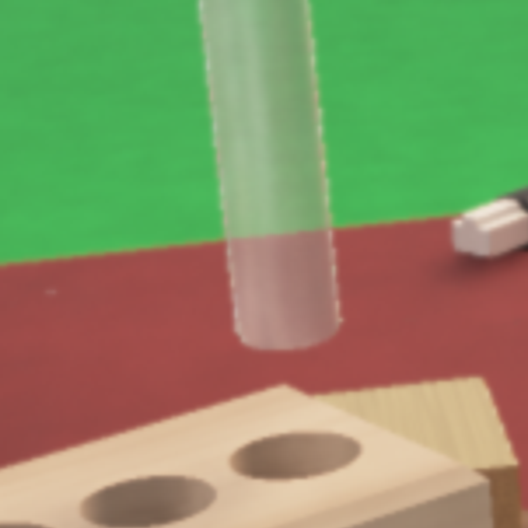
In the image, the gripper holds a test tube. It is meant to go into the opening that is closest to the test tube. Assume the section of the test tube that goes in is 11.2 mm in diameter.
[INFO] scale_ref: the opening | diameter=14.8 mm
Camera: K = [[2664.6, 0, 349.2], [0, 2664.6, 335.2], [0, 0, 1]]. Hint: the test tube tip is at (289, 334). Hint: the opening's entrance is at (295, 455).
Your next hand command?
It's lined up and straight, so push it straight in.
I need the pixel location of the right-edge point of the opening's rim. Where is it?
(362, 448)
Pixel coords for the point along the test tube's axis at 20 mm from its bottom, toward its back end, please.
(270, 155)
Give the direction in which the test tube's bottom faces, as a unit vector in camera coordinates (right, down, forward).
[0.09, 0.95, 0.31]
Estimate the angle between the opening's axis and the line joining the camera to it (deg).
69
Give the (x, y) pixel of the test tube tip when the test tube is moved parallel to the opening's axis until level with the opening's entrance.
(301, 452)
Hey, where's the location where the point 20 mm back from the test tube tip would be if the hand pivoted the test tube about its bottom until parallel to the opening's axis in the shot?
(270, 155)
